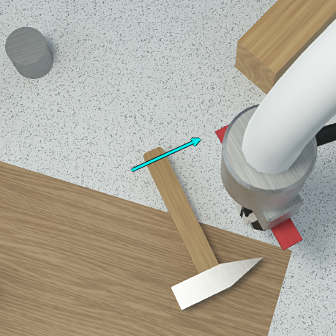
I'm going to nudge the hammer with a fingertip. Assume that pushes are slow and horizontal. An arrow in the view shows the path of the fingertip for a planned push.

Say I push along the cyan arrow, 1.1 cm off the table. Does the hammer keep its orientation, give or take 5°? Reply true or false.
false
